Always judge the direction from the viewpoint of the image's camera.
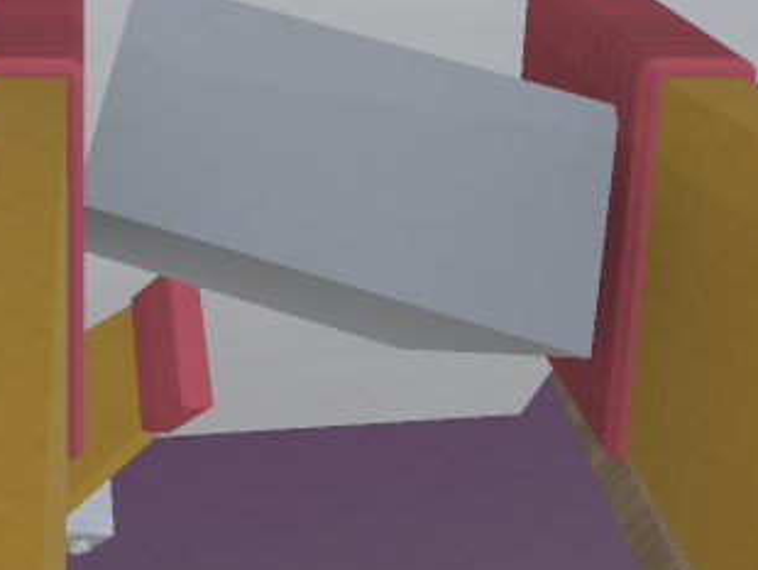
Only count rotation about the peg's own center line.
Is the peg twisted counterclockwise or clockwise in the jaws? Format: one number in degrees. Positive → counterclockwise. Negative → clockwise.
-16.3
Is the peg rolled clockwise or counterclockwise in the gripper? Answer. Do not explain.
Clockwise
